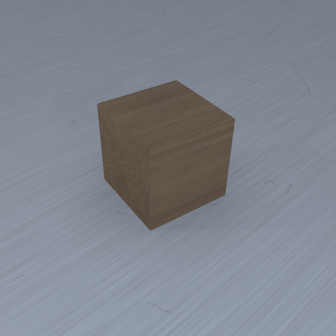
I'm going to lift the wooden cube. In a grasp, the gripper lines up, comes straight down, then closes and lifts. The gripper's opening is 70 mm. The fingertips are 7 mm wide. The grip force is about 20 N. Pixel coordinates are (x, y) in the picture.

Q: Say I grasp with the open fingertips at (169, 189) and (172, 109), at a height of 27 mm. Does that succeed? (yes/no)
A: yes
